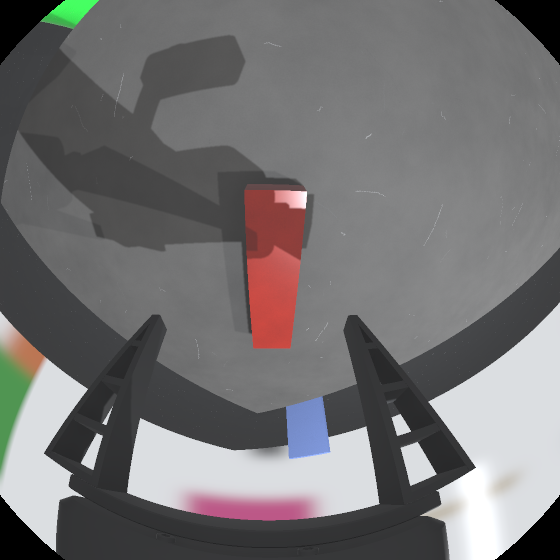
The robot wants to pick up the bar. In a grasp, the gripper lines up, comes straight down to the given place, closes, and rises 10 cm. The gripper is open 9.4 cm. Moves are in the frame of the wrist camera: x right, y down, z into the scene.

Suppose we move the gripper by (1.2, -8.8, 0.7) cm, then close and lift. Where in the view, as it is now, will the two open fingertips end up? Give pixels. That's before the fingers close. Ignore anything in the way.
(195, 166) and (355, 168)

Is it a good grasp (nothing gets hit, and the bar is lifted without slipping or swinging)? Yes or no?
No
